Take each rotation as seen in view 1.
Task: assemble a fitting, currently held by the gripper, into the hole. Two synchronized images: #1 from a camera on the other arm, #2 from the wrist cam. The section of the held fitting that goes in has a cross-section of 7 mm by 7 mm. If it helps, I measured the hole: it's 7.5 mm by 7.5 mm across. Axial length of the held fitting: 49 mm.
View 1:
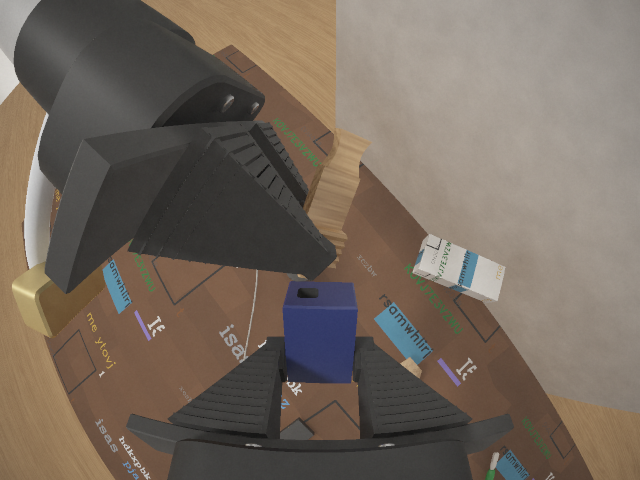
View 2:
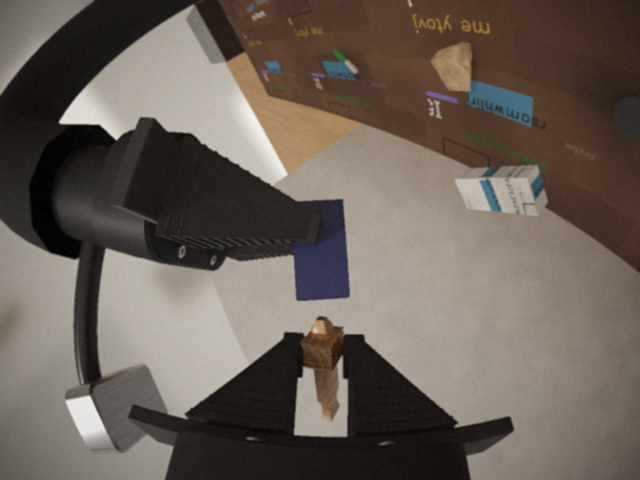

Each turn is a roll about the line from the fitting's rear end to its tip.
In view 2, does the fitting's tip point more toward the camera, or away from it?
toward

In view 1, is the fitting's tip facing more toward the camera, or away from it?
away

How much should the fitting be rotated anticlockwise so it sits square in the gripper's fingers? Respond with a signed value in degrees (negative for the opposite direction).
-20.4
